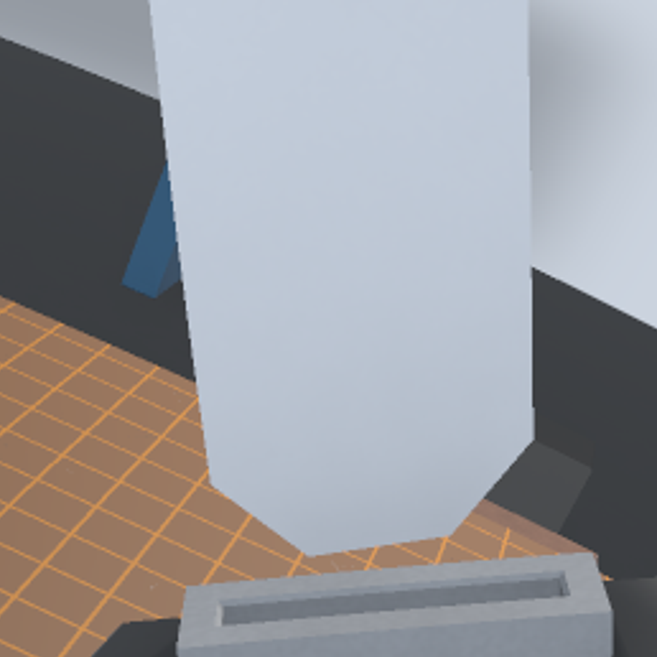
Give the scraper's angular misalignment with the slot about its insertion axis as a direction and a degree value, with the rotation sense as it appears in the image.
anticlockwise 7 deg
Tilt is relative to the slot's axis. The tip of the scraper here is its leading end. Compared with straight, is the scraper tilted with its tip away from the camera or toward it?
It's tilted with its tip away from the camera.
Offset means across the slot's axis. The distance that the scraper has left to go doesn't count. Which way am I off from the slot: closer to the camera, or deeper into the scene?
Deeper into the scene.
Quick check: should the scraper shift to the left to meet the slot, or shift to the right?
It should shift to the right.
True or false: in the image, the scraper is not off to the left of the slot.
False
